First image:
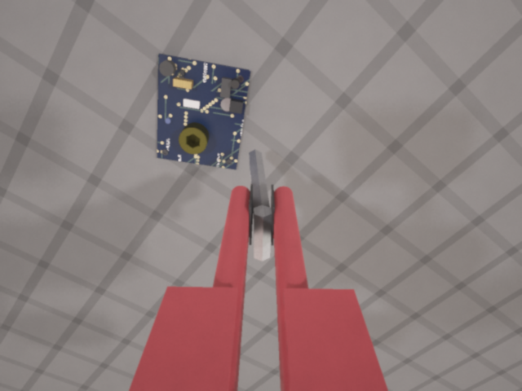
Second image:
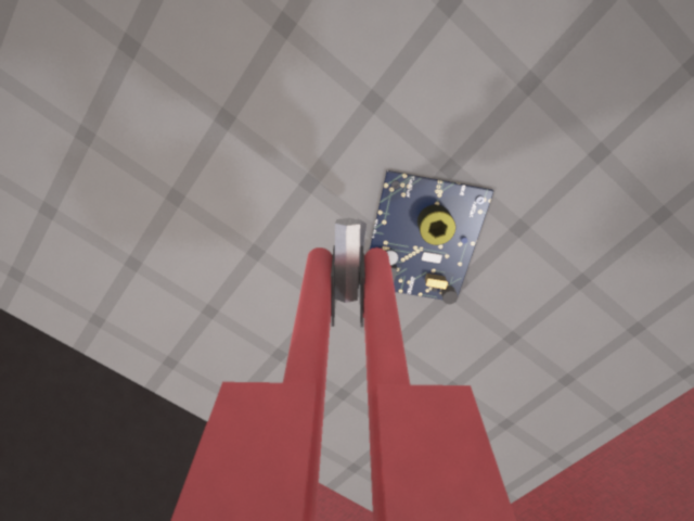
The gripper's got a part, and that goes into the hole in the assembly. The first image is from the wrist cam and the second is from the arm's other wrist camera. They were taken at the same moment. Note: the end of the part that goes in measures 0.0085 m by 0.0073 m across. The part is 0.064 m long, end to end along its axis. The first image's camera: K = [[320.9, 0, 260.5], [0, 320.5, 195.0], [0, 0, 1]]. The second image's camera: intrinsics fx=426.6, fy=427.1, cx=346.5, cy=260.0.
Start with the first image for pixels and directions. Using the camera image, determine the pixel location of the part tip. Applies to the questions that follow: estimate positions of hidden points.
[255, 155]
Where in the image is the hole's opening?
[192, 141]
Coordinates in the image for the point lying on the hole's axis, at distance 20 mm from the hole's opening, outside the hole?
[186, 154]
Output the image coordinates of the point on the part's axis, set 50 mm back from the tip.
[260, 205]
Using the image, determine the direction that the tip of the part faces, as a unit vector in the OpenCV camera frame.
[-0.07, -0.56, 0.83]
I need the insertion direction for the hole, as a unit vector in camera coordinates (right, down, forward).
[-0.01, -0.50, 0.87]
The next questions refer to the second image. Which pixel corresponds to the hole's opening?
[437, 229]
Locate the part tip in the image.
[358, 227]
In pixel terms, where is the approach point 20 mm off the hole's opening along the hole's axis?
[445, 246]
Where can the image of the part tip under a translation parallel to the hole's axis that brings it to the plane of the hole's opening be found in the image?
[358, 218]
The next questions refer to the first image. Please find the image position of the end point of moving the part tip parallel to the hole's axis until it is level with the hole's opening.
[255, 148]
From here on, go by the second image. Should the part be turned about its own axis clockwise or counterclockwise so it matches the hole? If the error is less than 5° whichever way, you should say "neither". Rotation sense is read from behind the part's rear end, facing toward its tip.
clockwise
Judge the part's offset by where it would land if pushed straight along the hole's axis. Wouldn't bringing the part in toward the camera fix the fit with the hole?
No
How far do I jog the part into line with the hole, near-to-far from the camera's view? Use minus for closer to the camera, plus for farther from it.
+13.5 mm
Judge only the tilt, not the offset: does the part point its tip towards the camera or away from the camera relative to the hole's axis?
away
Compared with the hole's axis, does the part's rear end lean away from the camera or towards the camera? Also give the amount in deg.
towards, 5°
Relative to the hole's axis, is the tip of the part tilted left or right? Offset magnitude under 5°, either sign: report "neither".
neither
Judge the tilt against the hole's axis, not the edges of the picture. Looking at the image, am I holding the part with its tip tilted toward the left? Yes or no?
No
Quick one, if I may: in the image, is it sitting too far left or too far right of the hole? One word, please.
left
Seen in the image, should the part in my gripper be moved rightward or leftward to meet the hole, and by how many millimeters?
Rightward, 35.3 mm
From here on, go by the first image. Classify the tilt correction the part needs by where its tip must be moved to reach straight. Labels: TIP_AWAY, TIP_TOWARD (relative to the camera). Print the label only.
TIP_AWAY
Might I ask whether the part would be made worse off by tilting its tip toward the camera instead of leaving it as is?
Yes
